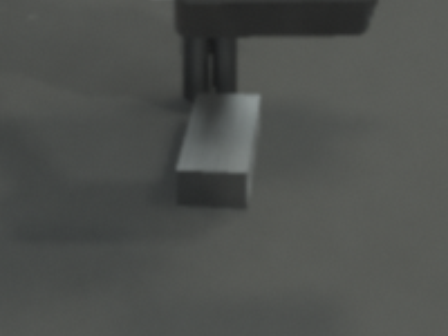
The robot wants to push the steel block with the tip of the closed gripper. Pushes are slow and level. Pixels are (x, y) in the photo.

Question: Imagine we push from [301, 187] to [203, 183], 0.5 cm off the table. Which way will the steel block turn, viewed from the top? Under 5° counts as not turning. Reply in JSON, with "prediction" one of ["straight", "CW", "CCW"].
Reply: {"prediction": "CW"}

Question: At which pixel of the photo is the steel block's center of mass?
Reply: [220, 147]

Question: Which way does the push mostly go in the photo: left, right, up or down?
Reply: left
